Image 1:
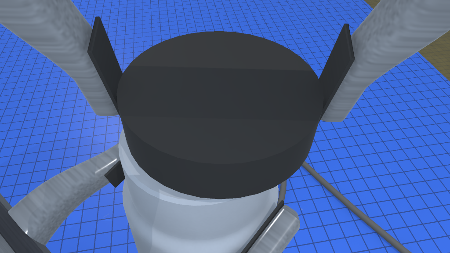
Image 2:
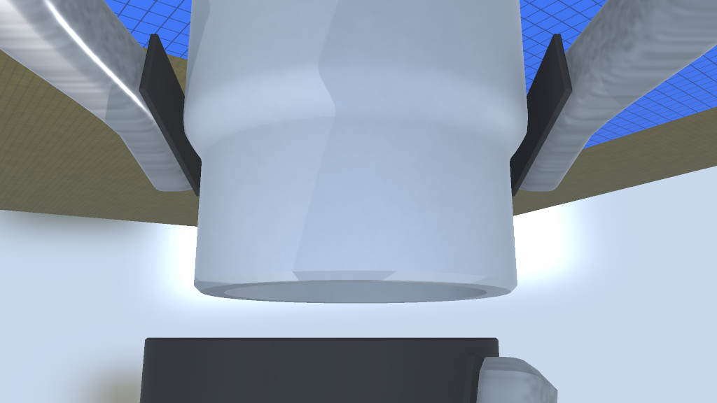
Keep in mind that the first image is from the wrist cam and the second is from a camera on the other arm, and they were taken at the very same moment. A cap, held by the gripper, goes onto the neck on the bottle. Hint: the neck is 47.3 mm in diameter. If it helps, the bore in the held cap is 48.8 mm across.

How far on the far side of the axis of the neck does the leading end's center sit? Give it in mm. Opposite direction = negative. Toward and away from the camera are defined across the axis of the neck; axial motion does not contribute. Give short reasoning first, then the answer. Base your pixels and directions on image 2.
Image 2: leading end at (324, 337), neck at (355, 294)
Image 1: leading end at (219, 121), neck at (199, 134)
Let g be the gap along the axis, d the offset away from image 2's camera, and s the offset to the right in image 2
s ≈ -4.7 mm
In image 2 it looks 6.6 mm out along the axis: 1.0 g + 0.07 d = 6.6
In image 1 it looks 5.8 mm across the axis (right is positive): 0.72 d - 0.69 s = 5.8
Solving: g = 6.4 mm, d = 3.6 mm
Answer: +3.6
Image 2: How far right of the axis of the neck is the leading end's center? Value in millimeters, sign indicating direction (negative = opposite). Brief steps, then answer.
Leading end at (324, 337), neck at (355, 294)
Gap along the axis ≈ 6.3 mm
Pushed straight on, it lands at (325, 296)
Its miss has a component of 30.5 px left
Scale that way ≈ 6.51 px/mm
Offset = 30.5 / 6.51 = 4.7 mm
Answer: -4.7
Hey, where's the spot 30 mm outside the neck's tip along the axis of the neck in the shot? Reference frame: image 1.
(196, 47)
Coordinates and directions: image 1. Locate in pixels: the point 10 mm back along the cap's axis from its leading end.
(220, 94)
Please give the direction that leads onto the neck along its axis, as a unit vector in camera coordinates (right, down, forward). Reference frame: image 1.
[-0.03, 0.70, 0.71]
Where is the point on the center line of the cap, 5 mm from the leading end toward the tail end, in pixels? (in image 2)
(324, 371)
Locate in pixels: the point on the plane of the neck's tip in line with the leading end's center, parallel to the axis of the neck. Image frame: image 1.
(219, 136)
